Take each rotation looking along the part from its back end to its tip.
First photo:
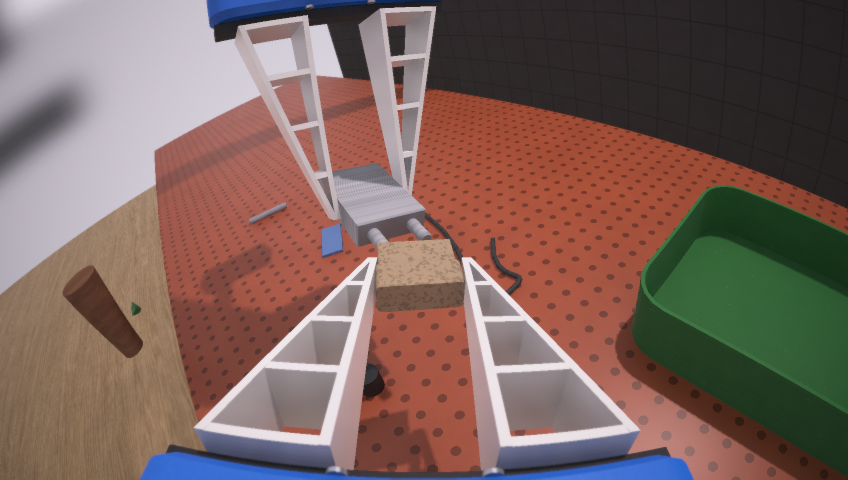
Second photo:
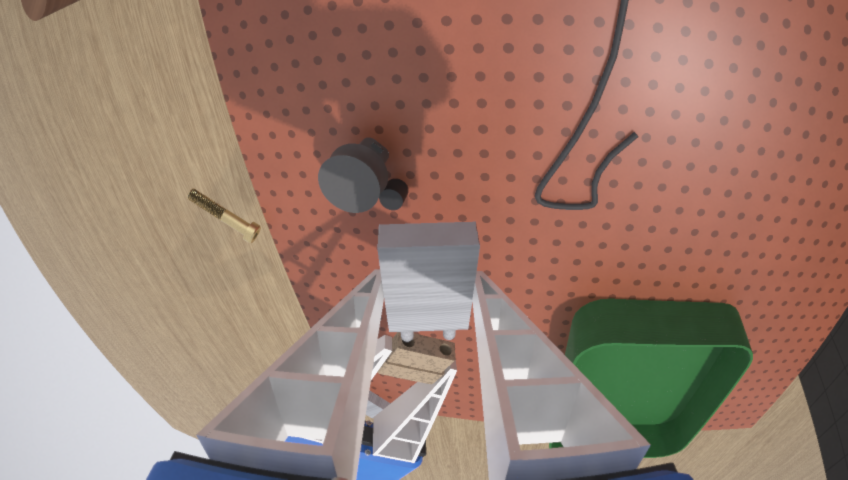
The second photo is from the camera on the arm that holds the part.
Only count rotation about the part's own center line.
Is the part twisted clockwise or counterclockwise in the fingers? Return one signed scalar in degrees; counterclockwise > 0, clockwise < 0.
+3
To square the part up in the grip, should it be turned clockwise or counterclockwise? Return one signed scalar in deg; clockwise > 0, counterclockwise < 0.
+3
